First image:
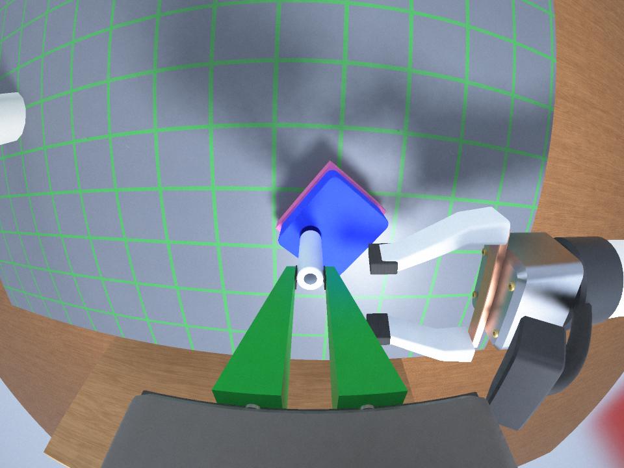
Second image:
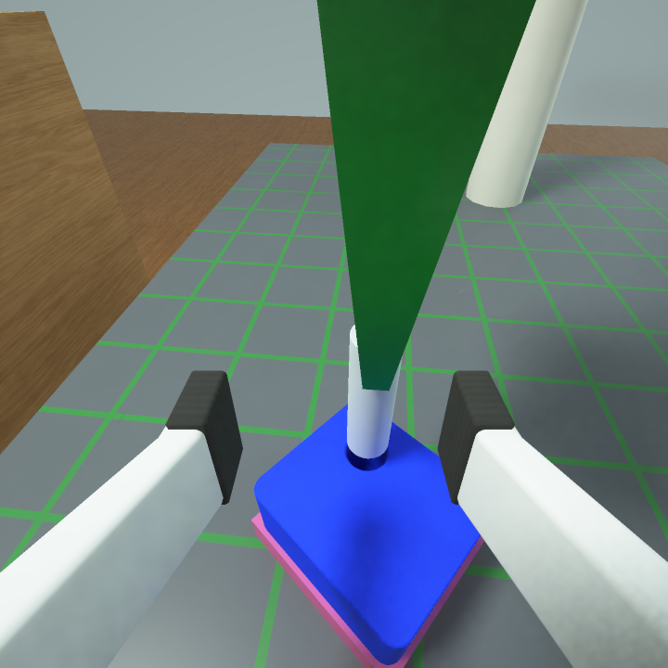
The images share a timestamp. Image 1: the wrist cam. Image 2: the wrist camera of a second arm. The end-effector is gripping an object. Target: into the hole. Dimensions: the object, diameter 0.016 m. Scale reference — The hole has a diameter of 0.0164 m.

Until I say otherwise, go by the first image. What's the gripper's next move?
It's lined up and straight, so guide it straight in.
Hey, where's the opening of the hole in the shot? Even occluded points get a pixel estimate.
[310, 235]
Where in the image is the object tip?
[310, 240]
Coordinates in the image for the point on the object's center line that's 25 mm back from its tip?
[310, 255]
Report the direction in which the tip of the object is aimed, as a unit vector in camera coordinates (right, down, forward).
[0.00, -0.40, 0.92]
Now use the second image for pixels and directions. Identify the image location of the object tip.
[367, 439]
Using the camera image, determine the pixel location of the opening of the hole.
[366, 450]
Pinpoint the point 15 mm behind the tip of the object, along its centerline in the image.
[369, 416]
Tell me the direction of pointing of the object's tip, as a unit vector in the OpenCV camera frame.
[0.00, 0.75, 0.66]
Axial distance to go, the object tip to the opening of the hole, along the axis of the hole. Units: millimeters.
7.9 mm
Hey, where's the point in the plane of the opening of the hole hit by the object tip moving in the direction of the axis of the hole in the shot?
[366, 450]
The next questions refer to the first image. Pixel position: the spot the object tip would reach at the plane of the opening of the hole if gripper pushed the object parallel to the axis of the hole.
[310, 235]
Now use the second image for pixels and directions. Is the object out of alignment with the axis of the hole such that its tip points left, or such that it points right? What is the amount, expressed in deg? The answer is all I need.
0.0°
